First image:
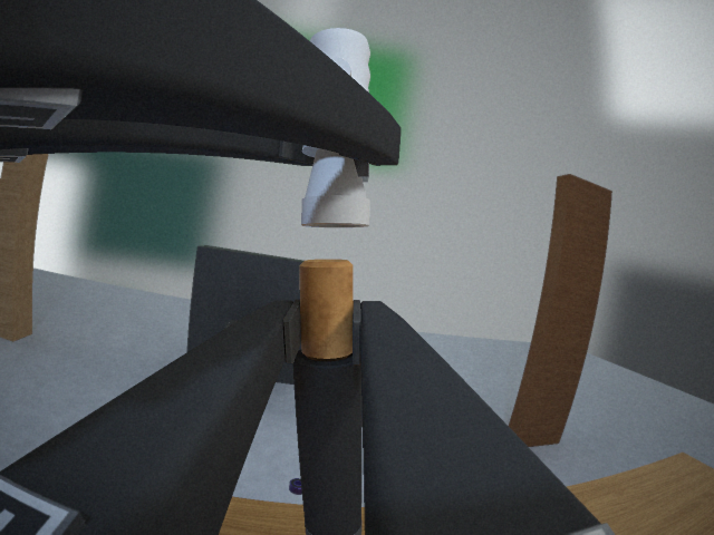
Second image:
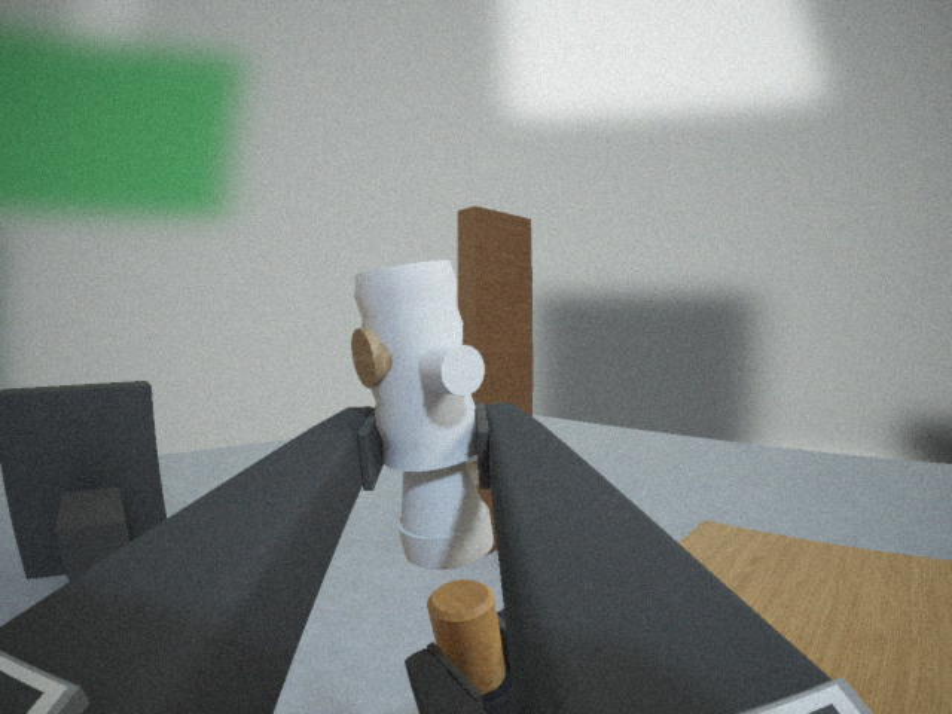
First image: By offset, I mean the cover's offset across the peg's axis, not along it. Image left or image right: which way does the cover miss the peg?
Image right
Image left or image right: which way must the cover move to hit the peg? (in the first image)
Image left
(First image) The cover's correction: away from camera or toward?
Toward the camera.
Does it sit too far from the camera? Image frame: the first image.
Yes.
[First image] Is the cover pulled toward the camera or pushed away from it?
pushed
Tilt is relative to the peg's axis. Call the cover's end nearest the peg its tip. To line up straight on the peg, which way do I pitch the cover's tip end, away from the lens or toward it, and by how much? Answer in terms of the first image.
Away from the lens, 2°
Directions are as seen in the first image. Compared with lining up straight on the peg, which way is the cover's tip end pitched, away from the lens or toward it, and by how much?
Toward the lens, 2°
